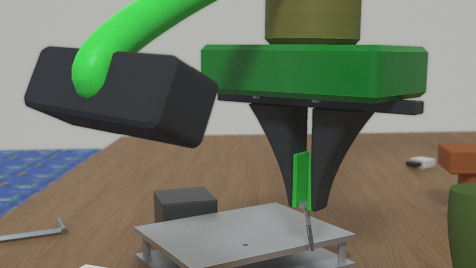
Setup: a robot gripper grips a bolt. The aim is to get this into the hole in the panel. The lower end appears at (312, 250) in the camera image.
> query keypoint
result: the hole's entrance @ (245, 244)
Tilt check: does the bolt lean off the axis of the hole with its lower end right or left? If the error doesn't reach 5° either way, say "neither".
right
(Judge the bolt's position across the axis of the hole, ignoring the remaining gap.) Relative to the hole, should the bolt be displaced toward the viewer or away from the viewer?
Away from the viewer
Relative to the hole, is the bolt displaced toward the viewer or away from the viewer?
Toward the viewer
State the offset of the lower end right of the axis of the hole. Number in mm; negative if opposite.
+35.8
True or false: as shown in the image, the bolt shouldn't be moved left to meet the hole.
False
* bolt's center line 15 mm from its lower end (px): (308, 223)
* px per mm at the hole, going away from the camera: 0.6
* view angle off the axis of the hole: 71.3°
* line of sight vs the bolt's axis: 67.7°
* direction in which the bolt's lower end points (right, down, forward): [0.15, 0.97, 0.18]
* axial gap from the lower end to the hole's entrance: 1.2 mm
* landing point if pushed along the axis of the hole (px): (312, 252)
